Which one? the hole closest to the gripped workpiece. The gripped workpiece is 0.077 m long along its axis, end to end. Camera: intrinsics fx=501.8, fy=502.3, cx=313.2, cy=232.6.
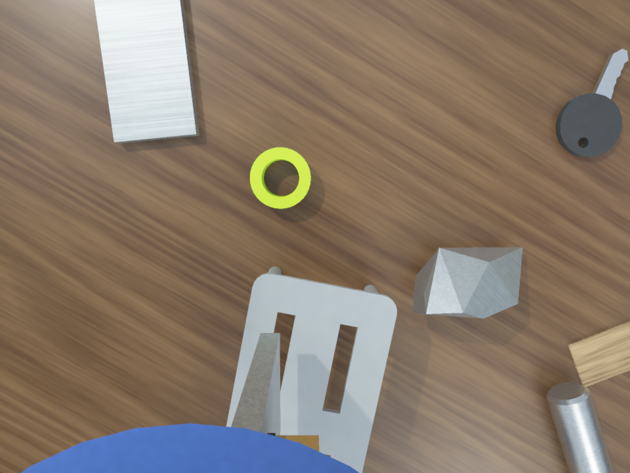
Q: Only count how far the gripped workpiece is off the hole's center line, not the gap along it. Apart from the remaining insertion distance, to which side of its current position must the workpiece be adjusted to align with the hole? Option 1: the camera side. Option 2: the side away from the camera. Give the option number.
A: 1

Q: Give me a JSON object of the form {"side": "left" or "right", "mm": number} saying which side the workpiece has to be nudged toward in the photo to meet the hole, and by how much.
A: {"side": "right", "mm": 1}

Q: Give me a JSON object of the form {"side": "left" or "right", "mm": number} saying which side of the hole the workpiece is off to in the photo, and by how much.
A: {"side": "left", "mm": 1}

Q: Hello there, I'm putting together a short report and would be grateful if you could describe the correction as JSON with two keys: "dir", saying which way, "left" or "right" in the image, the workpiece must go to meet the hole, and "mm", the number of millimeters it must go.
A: {"dir": "right", "mm": 1}

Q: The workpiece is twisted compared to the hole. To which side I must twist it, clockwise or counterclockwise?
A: Clockwise

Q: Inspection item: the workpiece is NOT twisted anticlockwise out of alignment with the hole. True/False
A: False

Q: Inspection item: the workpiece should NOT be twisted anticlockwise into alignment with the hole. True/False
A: True
